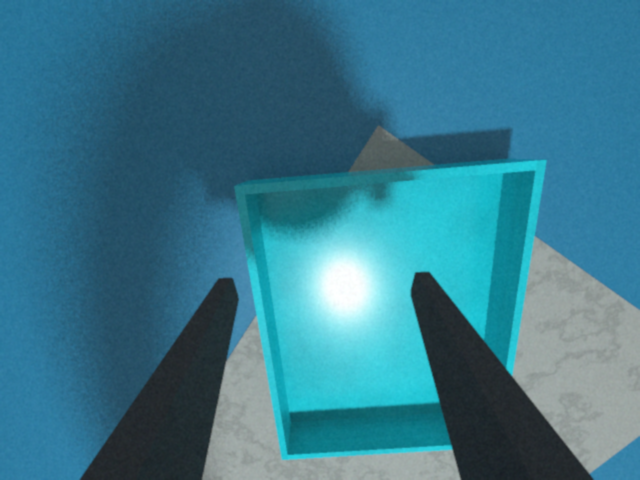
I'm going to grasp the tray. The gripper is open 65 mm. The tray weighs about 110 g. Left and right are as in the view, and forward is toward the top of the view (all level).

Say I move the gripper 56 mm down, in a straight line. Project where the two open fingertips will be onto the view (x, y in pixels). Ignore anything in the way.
(264, 241) and (380, 237)

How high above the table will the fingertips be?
-2 mm

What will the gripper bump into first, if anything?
The tray

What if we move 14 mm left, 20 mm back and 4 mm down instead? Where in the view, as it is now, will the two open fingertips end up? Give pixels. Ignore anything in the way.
(207, 327) and (369, 322)

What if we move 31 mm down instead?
(254, 256) and (391, 252)

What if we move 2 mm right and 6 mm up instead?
(237, 294) and (423, 289)

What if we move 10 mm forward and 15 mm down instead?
(243, 248) and (402, 243)
